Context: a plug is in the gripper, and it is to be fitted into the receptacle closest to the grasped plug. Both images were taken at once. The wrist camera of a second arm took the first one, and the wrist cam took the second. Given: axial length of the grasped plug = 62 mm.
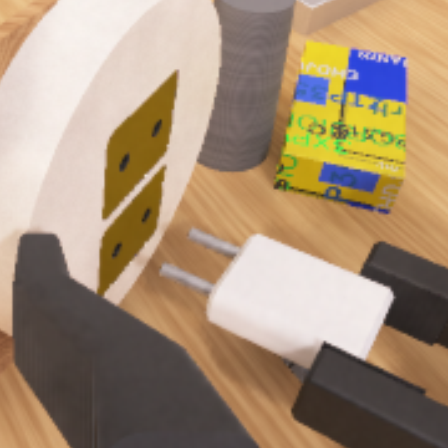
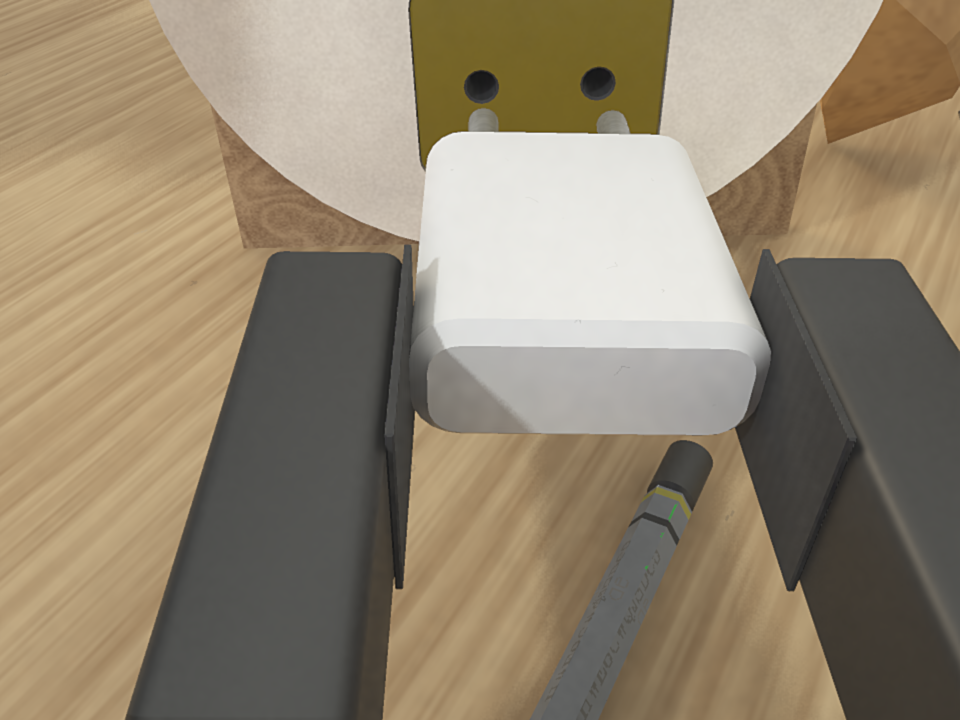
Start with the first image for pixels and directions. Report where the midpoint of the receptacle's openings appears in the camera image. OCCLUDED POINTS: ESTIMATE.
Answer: (132, 232)

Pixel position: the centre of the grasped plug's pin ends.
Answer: (176, 250)

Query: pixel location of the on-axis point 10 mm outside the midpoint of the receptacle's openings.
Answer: (159, 245)

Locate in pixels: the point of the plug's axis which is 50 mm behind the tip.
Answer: (331, 320)

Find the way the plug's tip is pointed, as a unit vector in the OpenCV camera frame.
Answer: [-0.82, -0.37, 0.44]

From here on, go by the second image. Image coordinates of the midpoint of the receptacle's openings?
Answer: (539, 85)

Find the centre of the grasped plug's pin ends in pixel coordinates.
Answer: (547, 122)

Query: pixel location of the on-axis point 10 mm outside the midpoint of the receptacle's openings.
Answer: (543, 111)

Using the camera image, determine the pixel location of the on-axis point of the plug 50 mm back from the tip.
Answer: (578, 317)

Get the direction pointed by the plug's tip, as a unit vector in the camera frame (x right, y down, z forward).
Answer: [-0.01, -0.62, 0.79]

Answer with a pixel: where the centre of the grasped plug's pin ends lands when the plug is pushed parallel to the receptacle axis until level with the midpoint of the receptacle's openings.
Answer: (540, 78)

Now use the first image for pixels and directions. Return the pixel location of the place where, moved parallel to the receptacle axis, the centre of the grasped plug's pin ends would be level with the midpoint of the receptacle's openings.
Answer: (132, 229)

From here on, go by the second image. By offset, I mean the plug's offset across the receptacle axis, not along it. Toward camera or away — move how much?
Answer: 1.0 mm away from the camera.

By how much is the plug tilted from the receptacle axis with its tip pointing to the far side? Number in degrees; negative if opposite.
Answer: 2

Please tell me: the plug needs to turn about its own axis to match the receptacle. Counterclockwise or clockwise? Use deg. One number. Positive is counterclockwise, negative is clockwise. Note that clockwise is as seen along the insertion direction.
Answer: 3

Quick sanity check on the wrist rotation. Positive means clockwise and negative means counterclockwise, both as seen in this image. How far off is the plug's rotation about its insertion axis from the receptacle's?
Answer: 3°
